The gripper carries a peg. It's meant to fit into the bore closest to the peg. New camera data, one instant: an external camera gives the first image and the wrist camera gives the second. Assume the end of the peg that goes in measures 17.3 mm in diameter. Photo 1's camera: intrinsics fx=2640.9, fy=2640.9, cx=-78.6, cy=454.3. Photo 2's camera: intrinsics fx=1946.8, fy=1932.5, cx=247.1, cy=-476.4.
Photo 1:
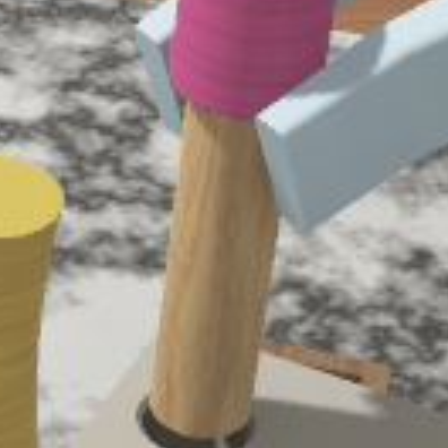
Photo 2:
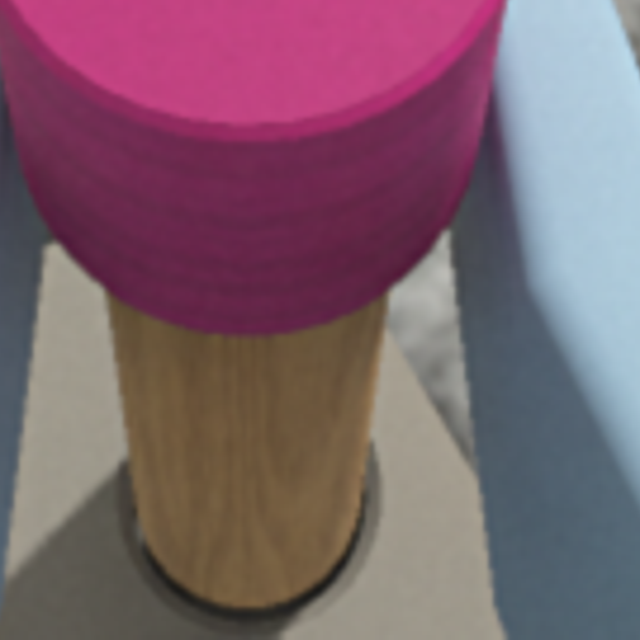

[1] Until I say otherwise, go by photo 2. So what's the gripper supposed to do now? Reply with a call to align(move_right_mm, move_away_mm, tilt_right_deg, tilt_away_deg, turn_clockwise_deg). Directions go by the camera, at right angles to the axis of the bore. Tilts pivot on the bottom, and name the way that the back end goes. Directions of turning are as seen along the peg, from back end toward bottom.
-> align(0.1, 0.4, 0, 0, 0)
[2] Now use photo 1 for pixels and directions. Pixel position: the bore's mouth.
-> (196, 419)
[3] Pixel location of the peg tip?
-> (199, 414)
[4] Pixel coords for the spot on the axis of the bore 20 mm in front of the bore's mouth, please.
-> (209, 327)
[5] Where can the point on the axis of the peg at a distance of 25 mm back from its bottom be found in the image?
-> (215, 297)
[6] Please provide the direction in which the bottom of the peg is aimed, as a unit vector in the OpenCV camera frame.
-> [-0.04, 0.77, 0.64]
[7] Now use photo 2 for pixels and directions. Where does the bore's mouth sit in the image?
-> (249, 487)
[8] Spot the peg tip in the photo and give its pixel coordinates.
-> (247, 489)
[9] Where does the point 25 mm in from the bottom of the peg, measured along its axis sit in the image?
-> (247, 379)
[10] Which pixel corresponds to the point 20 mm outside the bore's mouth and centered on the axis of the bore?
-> (247, 403)
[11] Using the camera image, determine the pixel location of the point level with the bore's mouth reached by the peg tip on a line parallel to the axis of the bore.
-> (247, 493)
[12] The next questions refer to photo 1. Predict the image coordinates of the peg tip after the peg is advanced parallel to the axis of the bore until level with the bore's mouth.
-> (198, 419)
